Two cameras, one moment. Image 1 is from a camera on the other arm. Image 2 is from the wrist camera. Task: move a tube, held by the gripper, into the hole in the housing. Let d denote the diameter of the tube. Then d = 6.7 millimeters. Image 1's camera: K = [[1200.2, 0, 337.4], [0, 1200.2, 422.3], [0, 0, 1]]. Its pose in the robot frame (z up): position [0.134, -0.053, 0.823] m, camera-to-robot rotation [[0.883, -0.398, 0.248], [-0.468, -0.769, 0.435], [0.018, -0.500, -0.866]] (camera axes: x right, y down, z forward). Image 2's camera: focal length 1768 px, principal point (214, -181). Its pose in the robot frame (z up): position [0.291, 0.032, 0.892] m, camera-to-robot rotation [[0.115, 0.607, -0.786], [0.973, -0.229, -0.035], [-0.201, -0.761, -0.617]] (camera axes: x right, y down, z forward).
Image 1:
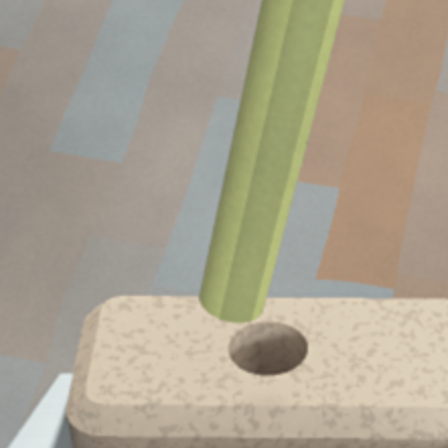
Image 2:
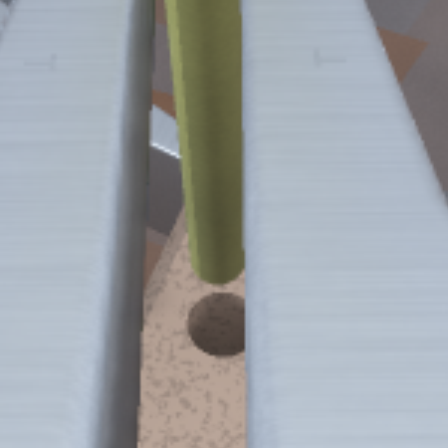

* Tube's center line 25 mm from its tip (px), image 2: (213, 176)

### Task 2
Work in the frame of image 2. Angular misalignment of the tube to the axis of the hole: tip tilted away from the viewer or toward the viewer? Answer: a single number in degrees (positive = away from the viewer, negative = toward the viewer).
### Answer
13

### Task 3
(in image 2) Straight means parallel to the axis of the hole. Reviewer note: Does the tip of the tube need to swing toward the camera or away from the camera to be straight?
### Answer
The tip needs to swing 13° toward the camera.
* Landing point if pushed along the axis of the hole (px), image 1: (235, 361)
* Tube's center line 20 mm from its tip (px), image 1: (272, 129)
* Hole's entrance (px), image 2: (223, 324)
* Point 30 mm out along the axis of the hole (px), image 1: (260, 98)
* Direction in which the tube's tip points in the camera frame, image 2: [0.02, 0.55, 0.84]
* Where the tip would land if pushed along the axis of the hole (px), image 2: (216, 294)
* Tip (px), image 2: (218, 257)
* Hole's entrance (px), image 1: (268, 348)

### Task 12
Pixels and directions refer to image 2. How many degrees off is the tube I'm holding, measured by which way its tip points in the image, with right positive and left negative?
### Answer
2°

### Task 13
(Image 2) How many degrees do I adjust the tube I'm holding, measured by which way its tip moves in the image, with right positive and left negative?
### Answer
-2°

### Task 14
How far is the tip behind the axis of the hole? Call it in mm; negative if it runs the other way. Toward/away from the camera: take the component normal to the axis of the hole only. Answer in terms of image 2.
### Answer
3.9

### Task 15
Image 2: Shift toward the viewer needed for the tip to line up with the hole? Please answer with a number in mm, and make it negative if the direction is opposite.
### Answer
3.9
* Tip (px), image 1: (231, 301)
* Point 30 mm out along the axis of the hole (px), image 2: (230, 178)

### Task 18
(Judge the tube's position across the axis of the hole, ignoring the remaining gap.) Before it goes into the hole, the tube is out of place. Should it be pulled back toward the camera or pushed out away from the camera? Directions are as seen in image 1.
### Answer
Pushed out
